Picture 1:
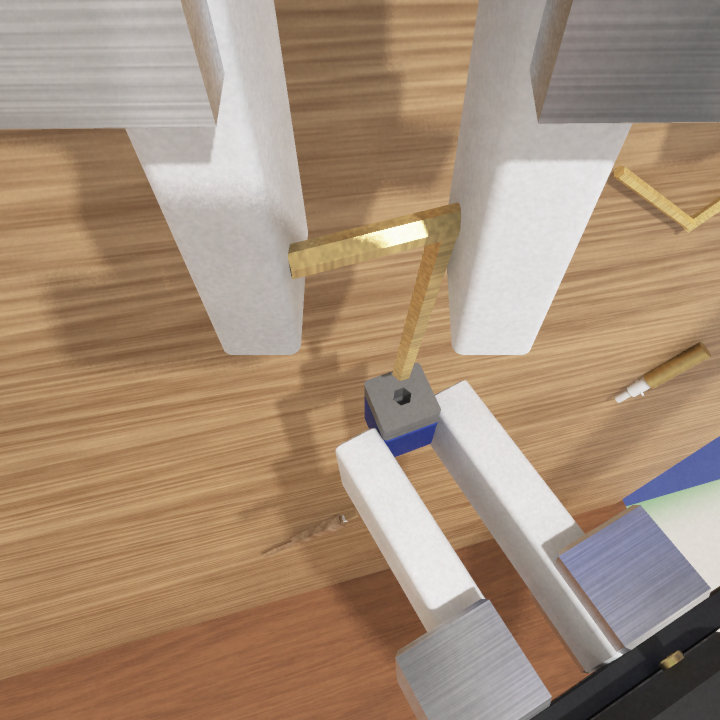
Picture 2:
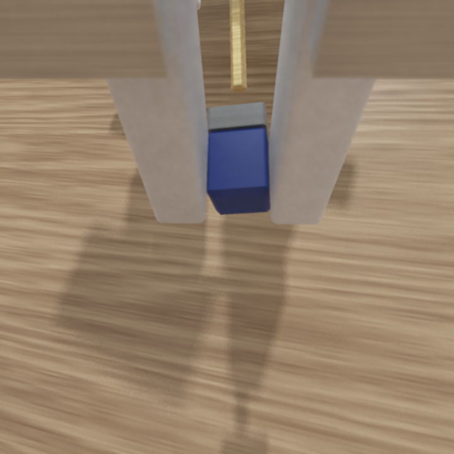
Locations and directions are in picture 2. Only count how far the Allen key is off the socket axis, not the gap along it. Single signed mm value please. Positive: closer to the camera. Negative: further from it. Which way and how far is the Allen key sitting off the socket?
-1.4

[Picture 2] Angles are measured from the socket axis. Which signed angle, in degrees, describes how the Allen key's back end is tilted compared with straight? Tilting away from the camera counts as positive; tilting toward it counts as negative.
-6.3°

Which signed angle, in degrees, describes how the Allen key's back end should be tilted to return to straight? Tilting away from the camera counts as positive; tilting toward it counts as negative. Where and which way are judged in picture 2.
+6.3°

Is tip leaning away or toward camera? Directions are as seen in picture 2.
away
